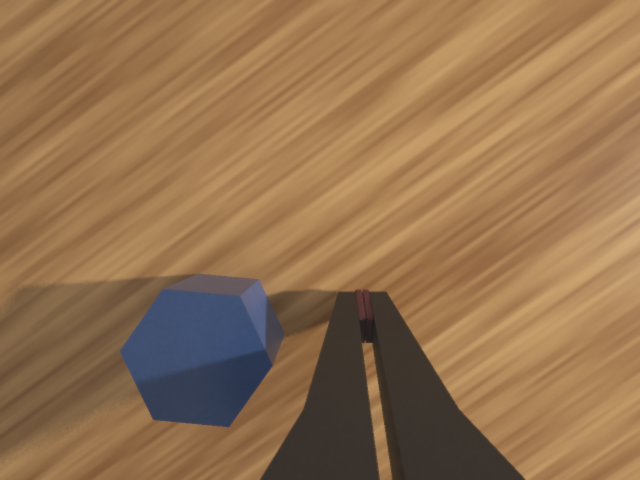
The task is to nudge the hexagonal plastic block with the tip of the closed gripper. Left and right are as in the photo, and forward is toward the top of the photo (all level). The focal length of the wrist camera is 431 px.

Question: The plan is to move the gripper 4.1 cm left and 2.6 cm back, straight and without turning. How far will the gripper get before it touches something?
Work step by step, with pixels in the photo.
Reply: Path of the gripper's tip: [361, 301] to [223, 387]
Height above the table: 0.7 cm to 0.7 cm
After 1.6 cm, a finger hits the hexagonal plastic block at [273, 360].
Answer: About 1.6 cm

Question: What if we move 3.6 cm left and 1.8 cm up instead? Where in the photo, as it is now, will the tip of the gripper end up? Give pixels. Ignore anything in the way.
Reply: [223, 314]

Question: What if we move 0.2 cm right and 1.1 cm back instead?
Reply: [369, 337]
